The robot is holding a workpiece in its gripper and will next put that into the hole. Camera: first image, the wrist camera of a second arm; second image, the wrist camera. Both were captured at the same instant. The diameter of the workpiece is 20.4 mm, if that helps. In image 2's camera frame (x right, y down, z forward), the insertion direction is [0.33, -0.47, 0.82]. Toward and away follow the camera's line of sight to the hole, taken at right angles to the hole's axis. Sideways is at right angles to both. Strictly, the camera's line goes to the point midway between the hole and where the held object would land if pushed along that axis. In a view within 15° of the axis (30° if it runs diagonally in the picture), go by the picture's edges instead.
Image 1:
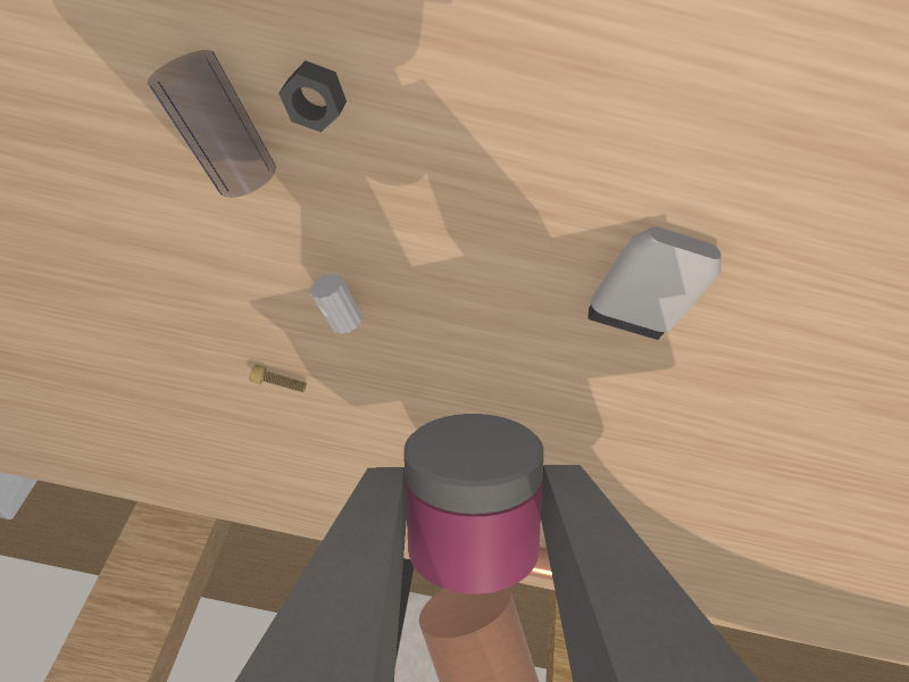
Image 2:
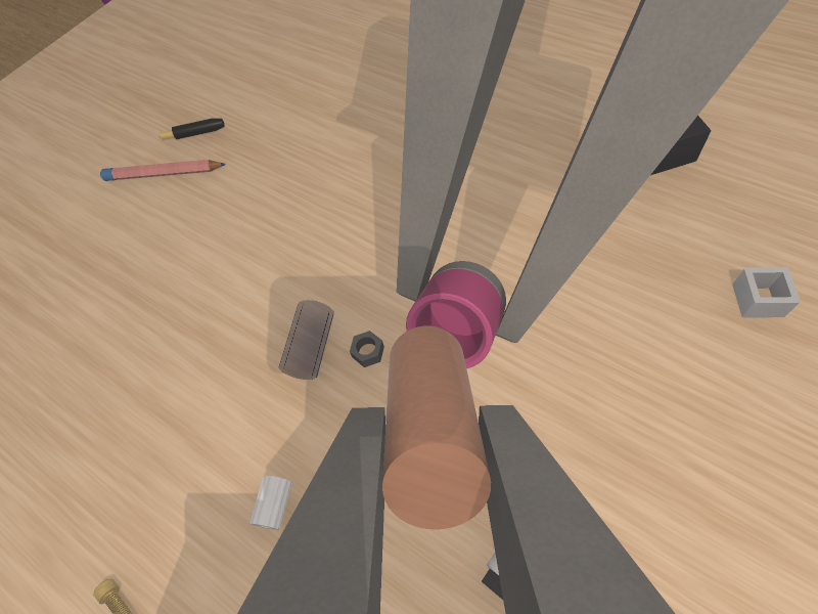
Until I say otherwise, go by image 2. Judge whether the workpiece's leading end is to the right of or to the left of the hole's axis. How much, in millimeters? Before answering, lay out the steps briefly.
Tip at (426, 359), hole at (447, 333)
Gap along the axis ≈ 15.1 mm
Pushed straight in, it lands at (441, 331)
Its miss has a component of 6.2 px to the left
Scale that way ≈ 3.37 px/mm
Offset = 6.2 / 3.37 = 1.8 mm
Final answer: left, 1.8 mm
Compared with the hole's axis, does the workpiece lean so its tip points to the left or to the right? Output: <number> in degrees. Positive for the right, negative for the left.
-15
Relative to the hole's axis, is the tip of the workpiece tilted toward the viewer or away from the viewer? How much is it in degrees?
away, 15 degrees
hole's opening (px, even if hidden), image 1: (473, 547)
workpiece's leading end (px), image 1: (464, 605)
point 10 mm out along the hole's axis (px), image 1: (473, 586)
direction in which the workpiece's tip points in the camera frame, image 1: [-0.30, -0.95, -0.12]
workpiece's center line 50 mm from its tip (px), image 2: (436, 485)
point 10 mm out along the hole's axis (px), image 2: (438, 351)
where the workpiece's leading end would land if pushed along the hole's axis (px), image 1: (464, 547)
